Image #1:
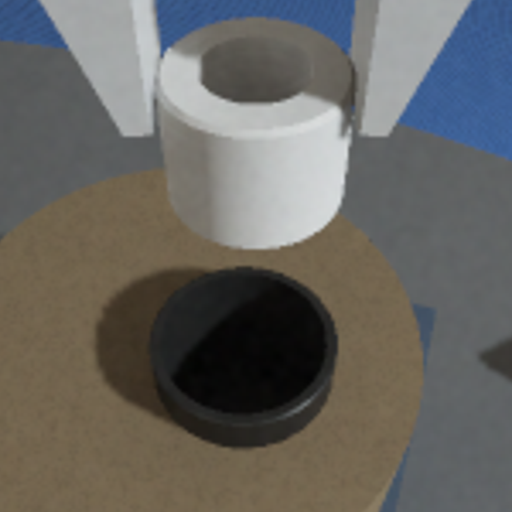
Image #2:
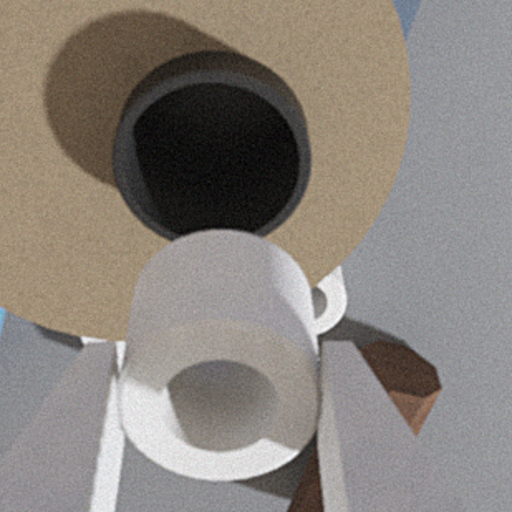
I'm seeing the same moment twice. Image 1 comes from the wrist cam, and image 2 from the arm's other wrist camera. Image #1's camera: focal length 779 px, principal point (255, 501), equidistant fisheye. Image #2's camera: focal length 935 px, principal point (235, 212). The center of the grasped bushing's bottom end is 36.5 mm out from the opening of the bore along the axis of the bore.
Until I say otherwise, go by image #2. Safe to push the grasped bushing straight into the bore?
Yes. It's lined up and straight, so slide it straight in.

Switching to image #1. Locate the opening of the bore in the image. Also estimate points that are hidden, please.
(243, 340)

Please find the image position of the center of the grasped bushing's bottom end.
(255, 182)

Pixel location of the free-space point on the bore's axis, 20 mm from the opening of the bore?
(241, 262)

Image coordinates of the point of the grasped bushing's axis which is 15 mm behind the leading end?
(255, 87)

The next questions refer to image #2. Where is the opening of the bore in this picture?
(212, 165)

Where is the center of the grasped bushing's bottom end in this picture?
(221, 307)

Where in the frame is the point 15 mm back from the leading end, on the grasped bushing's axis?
(220, 391)

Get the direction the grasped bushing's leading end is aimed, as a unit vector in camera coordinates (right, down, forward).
[0.00, -0.48, 0.88]

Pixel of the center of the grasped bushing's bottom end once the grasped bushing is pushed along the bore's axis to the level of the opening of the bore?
(224, 169)

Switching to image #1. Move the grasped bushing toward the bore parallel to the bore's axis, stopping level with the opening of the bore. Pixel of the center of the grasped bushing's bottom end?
(255, 343)
